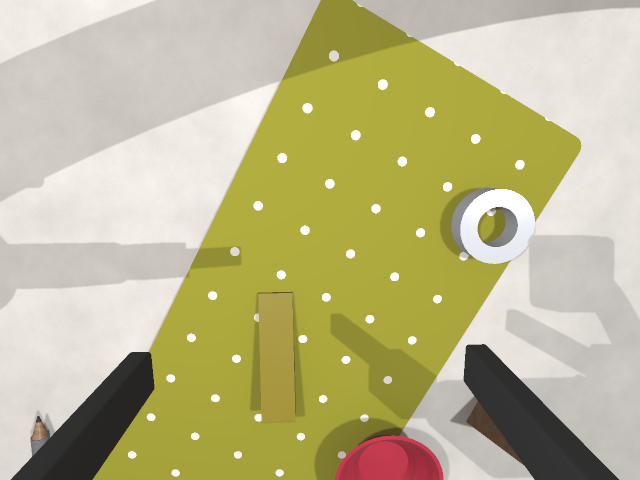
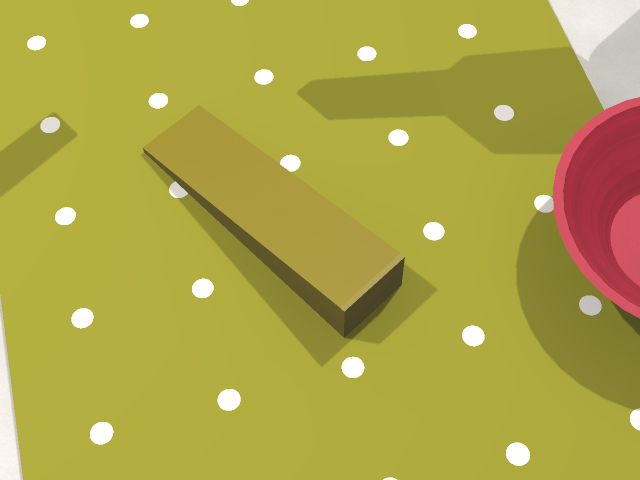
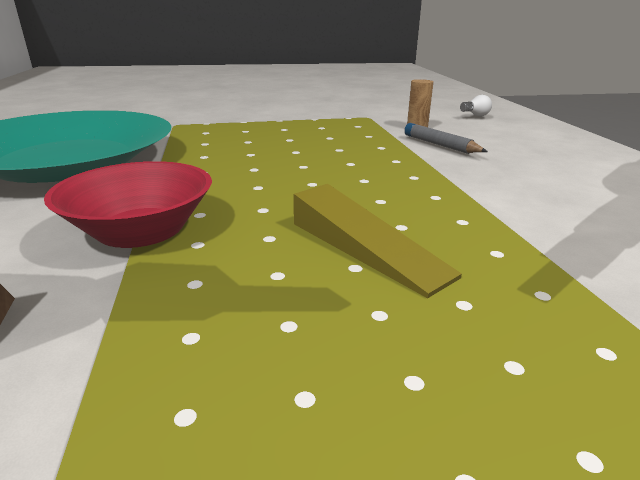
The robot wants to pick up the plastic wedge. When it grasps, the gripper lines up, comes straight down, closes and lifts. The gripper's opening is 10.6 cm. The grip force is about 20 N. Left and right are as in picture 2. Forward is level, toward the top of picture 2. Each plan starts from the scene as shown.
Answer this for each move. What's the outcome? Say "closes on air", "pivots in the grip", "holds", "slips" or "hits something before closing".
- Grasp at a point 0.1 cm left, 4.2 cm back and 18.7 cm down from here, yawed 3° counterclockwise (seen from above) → closes on air
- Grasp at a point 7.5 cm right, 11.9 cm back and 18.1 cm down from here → holds
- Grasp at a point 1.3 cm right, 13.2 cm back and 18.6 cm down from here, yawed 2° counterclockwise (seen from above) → hits something before closing
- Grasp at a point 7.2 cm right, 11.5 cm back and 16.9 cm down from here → closes on air
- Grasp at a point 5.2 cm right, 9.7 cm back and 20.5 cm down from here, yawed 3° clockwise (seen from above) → hits something before closing
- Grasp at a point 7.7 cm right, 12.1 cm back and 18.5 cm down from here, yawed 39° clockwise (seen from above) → slips
